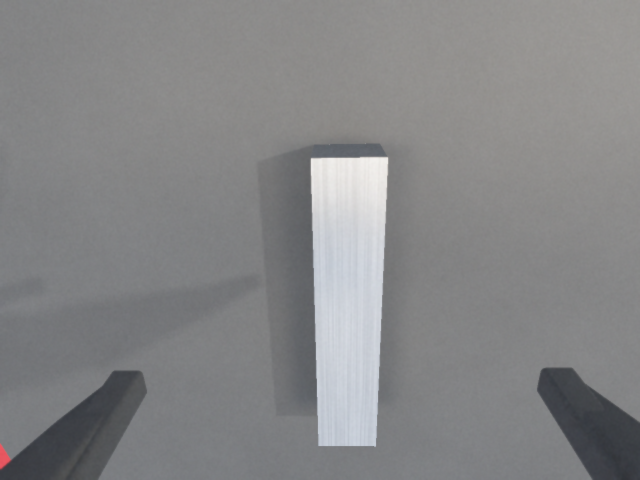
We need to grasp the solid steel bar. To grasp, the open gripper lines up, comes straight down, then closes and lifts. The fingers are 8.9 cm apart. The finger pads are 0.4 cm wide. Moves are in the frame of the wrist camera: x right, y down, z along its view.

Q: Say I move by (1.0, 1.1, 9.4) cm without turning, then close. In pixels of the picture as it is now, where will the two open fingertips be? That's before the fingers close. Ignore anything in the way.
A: (251, 336) and (451, 334)

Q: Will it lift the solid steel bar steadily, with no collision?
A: Yes
